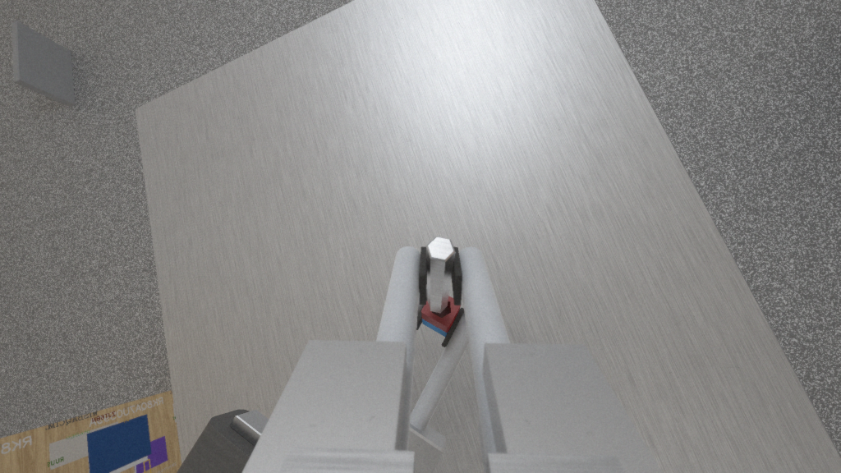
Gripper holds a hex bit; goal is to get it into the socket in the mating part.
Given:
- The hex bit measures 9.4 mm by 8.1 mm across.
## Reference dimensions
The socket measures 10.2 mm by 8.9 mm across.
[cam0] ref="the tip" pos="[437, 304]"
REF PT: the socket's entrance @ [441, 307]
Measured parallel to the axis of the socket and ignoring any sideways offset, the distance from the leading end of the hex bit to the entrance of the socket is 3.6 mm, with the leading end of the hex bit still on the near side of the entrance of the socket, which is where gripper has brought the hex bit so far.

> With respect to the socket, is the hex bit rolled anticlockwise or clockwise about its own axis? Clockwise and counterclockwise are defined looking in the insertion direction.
Anticlockwise
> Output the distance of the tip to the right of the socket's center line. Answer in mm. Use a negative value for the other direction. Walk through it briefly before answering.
Tip at [437, 304], socket at [441, 307]
Gap along the axis ≈ 3.6 mm
Pushed straight in, it lands at [437, 306]
Its miss has a component of 4.2 px to the left
Scale that way ≈ 2.1 px/mm
Offset = 4.2 / 2.1 = 2.0 mm
=> -2.0
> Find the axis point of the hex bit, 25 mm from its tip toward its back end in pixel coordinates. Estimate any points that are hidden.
[438, 286]
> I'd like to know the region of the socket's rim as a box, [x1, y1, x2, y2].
[432, 297, 450, 317]
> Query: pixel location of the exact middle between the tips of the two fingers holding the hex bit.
[439, 260]
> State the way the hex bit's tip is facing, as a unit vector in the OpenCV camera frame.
[0.03, 0.45, 0.89]
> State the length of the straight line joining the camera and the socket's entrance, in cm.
17.1 cm
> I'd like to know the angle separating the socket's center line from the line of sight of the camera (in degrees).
16
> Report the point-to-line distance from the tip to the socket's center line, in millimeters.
2.0
